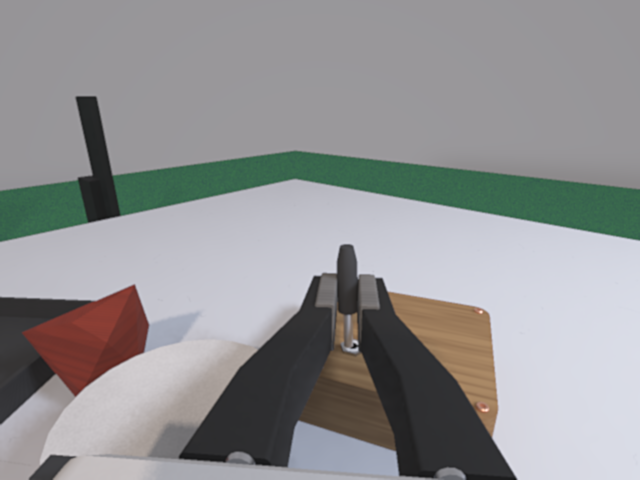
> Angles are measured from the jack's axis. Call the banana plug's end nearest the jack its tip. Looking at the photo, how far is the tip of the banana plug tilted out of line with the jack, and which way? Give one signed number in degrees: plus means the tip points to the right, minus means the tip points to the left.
2°

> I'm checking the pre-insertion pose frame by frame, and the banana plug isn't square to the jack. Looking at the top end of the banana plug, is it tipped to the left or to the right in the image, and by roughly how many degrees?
To the left, about 2°

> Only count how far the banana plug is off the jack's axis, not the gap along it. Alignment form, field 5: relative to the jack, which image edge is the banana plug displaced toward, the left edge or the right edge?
Left edge

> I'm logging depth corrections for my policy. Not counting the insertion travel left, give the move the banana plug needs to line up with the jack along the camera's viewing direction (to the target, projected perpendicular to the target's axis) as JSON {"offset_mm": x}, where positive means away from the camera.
{"offset_mm": 3}

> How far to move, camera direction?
3 mm away from the camera.
